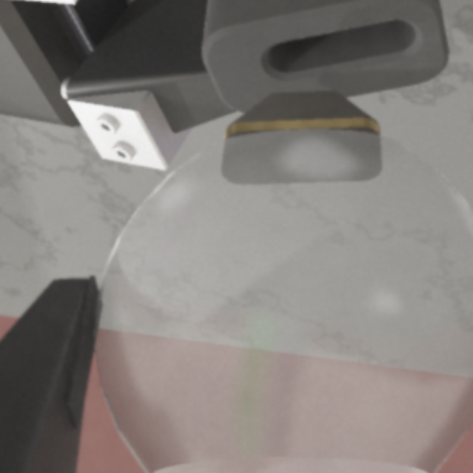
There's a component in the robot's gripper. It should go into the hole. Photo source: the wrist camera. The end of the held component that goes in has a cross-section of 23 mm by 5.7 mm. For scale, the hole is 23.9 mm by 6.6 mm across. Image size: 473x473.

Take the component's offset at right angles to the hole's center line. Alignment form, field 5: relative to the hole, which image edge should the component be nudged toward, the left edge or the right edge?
Right edge
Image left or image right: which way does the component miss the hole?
Image left
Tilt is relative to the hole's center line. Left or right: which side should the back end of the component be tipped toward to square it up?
Right
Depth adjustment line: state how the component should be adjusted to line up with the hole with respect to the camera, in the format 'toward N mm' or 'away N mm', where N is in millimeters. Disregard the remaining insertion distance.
toward 4 mm
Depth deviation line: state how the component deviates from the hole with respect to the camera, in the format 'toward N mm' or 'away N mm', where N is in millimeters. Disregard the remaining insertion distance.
away 4 mm
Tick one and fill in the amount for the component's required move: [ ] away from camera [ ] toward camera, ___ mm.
Toward camera, 4 mm
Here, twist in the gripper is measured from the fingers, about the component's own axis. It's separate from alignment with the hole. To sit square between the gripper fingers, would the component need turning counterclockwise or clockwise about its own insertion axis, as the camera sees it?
Clockwise
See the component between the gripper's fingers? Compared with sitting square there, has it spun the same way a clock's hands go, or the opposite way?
It has spun the opposite way to a clock's hands, by 5°.
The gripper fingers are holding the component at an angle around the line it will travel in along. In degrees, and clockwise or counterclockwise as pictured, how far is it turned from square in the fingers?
5 degrees, counterclockwise
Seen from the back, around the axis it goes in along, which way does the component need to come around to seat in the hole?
Counterclockwise
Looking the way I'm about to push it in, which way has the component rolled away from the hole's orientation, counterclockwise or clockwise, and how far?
Clockwise, 9°.
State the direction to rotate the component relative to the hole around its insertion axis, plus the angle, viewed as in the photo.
counterclockwise, 9°
